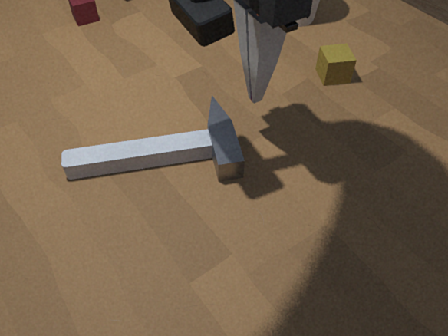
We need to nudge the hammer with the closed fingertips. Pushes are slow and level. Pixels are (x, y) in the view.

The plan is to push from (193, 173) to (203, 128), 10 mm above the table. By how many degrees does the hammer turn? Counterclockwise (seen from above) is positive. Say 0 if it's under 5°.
-52
